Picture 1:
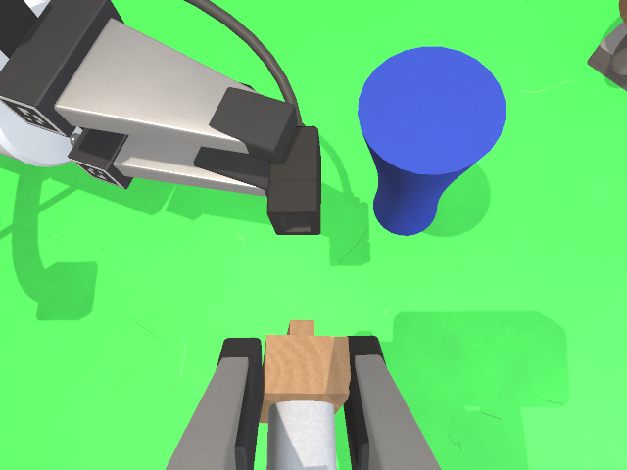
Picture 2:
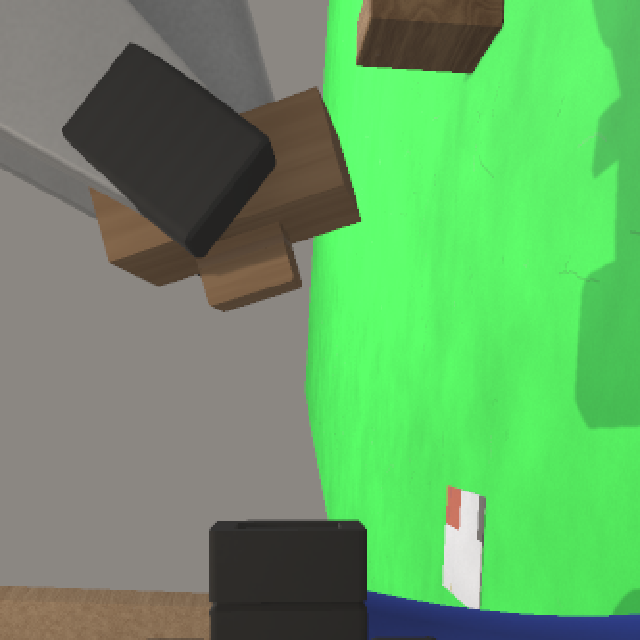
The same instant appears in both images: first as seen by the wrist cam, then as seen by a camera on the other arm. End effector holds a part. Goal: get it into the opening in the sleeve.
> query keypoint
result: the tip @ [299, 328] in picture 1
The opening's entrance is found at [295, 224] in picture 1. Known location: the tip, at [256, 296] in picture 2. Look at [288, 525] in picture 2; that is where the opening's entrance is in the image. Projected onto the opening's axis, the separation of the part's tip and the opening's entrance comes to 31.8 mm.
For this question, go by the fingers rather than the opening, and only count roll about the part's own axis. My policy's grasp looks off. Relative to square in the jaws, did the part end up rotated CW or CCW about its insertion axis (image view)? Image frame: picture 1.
CW

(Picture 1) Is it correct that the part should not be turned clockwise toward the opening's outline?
Yes

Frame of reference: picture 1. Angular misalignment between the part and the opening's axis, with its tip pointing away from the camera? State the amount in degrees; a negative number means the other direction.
15

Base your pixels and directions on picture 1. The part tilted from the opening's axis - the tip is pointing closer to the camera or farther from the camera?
farther

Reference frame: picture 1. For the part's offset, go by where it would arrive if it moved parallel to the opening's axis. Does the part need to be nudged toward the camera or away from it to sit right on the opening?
Away from it

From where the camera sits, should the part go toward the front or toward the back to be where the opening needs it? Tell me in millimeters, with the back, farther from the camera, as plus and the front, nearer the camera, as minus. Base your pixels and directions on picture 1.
+4.3 mm

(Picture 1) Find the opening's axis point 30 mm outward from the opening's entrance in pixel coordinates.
[292, 323]

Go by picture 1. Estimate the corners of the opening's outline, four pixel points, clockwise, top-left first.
[278, 216], [307, 215], [310, 231], [284, 232]

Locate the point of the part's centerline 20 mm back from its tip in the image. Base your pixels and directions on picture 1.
[300, 404]

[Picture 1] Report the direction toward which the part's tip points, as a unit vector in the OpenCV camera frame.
[-0.02, -0.84, 0.55]

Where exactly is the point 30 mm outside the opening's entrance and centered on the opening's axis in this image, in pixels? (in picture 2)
[286, 306]

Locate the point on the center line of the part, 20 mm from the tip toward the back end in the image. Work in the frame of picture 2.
[220, 161]

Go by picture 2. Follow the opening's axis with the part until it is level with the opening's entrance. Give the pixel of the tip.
[258, 523]

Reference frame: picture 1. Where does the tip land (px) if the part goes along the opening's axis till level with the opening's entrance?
[302, 219]
